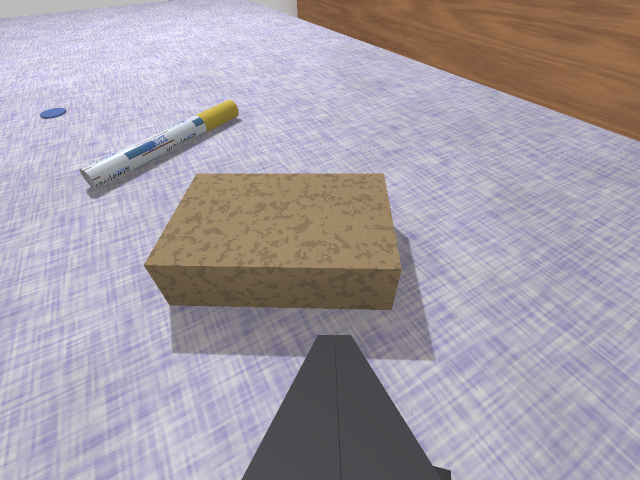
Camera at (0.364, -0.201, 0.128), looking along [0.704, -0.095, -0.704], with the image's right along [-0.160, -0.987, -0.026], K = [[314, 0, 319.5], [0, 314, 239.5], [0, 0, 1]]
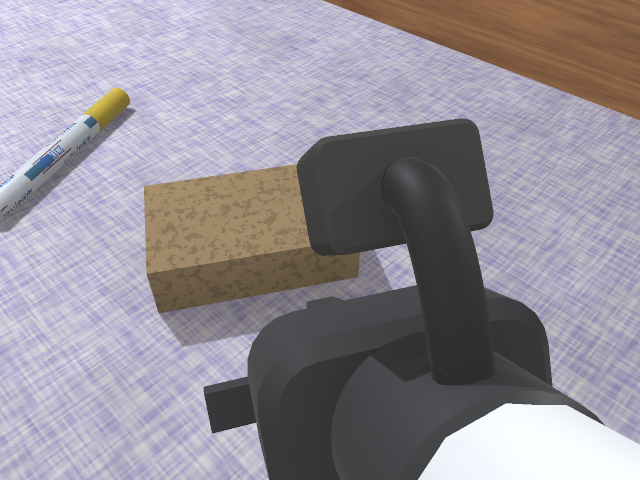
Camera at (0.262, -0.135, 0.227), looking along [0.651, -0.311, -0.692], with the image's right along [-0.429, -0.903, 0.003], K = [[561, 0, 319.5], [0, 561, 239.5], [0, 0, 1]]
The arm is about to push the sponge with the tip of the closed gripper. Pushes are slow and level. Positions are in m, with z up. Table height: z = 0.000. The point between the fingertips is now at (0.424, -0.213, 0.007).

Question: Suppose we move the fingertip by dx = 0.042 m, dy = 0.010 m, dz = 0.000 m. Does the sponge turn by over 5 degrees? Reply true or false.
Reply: false
